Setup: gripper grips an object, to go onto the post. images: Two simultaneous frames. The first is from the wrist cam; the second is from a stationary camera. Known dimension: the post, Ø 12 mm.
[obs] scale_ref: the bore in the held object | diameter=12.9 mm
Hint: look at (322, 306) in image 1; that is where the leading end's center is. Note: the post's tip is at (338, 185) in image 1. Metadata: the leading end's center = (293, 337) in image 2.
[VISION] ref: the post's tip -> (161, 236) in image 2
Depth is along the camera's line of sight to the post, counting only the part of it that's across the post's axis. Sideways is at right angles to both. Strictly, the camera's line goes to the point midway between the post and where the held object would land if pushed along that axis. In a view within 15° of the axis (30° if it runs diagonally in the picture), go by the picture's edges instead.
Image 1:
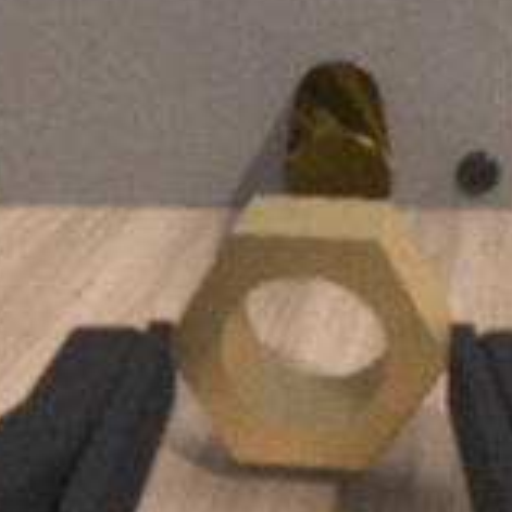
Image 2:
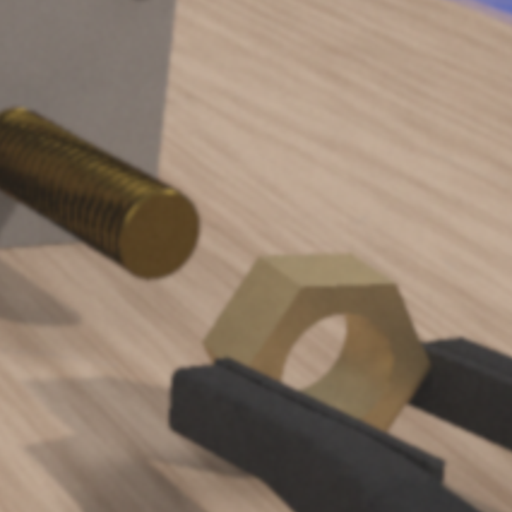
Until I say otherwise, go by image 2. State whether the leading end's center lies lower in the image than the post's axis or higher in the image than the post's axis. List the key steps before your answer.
Leading end at (293, 337), post at (161, 236)
Gap along the axis ≈ 30.0 mm
Pushed straight on, it lands at (151, 251)
Its miss has a component of 18.4 px toward the bottom of the picture
Scale that way ≈ 8.25 px/mm
Offset = 18.4 / 8.25 = 2.2 mm
Final answer: Lower
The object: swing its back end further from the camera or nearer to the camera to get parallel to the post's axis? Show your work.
If it were straight, the object would be seen about 41° from end-on
It's seen about 35° from end-on
Its back end leans 41 - 35 = 6° nearer to the camera, so its leading end points further from the camera
Final answer: Further
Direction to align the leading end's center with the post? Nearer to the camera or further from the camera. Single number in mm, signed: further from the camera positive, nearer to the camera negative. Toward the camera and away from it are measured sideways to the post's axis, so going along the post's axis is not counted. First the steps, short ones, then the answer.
Image 2: leading end at (293, 337), post at (161, 236)
Image 1: leading end at (322, 306), post at (338, 185)
Let g be the gap along the axis, d the offset away from image 2's camera, and s the offset downward in image 2
s ≈ 2.2 mm
In image 2 it looks 17.8 mm out along the axis: 0.6 g + 0.8 d - 0.01 s = 17.8
In image 1 it looks -1.3 mm across the axis (right is positive): 0.86 d - 0.51 s = -1.3
Solving: g = 30.0 mm, d = -0.2 mm
Final answer: 0.2
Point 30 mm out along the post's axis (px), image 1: (338, 286)
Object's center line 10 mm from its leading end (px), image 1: (304, 354)
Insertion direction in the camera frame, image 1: [0.02, -0.37, 0.93]
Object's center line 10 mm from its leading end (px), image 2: (337, 371)
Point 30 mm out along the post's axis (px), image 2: (304, 320)
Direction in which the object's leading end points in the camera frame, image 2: [-0.31, -0.27, 0.91]
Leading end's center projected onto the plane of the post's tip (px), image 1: (325, 202)
